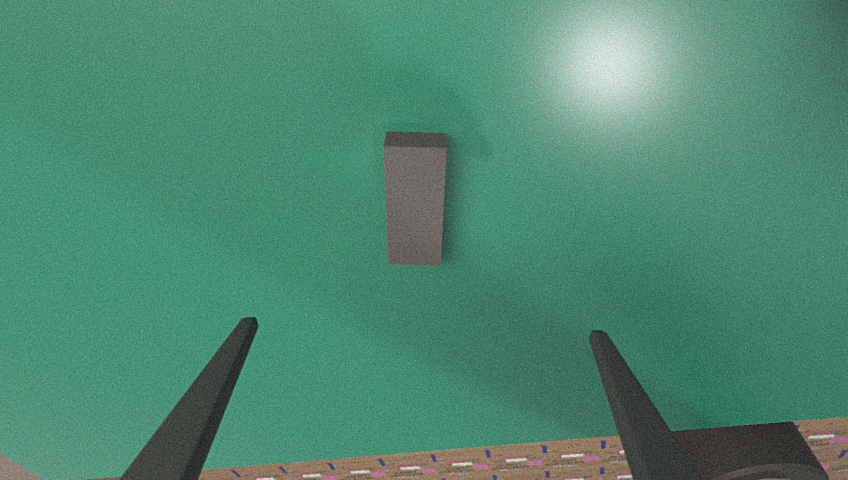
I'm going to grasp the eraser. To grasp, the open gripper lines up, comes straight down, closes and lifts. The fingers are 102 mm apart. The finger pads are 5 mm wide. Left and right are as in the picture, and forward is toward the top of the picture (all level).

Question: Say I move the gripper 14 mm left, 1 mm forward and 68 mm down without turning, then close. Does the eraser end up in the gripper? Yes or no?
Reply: Yes
